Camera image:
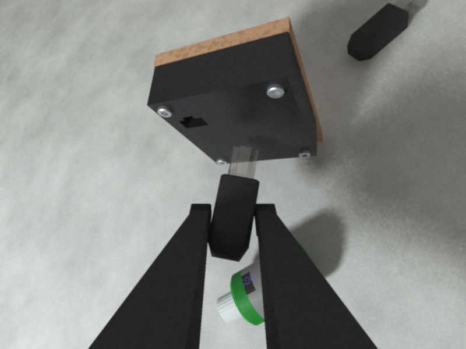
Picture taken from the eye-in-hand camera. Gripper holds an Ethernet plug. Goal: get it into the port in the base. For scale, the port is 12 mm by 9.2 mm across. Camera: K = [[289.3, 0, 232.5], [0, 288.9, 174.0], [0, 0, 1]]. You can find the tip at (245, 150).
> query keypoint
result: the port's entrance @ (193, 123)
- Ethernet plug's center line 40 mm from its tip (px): (229, 235)
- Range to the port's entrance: 13.6 cm
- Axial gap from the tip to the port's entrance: 8.7 mm
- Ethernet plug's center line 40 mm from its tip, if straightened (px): (239, 236)
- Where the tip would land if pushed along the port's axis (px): (247, 133)
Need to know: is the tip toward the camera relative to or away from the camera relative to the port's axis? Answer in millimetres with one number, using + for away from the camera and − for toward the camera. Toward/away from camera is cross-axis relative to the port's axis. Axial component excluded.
4.4
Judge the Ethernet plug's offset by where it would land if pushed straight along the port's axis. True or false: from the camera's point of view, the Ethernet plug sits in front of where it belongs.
False
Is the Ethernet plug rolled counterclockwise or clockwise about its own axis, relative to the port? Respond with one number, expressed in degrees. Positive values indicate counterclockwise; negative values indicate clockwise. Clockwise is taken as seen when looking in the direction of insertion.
-23
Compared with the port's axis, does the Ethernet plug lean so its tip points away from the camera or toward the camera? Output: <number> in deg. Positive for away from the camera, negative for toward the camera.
-3
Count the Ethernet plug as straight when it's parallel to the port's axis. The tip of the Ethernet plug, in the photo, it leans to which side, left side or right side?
right
